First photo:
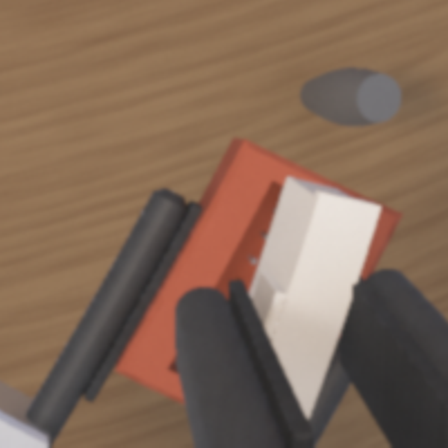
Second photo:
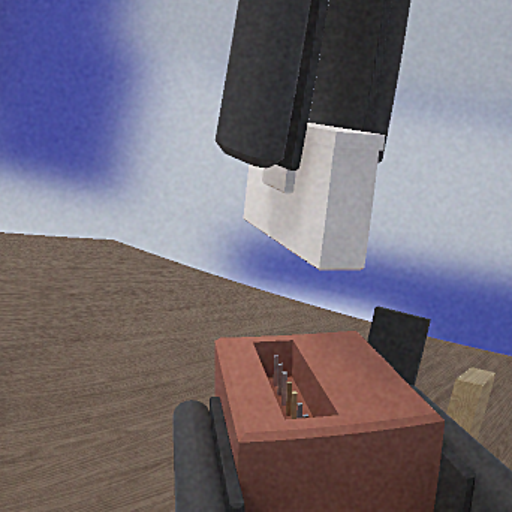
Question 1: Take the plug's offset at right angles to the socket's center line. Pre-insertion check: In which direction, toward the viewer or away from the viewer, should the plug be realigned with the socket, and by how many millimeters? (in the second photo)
Toward the viewer, 2.5 mm
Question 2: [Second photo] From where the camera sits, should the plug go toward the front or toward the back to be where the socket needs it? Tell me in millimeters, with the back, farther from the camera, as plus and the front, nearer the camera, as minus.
-2.5 mm
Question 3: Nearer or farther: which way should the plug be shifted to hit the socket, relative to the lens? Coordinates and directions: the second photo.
Nearer
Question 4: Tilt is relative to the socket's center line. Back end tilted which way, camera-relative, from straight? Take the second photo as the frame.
Toward the camera.
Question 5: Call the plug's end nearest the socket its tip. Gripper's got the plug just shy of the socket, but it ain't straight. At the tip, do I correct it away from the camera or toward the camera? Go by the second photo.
Toward
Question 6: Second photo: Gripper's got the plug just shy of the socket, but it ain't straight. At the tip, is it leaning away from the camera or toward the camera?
Away
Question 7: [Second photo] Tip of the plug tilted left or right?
Left
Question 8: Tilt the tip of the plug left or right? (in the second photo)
Right
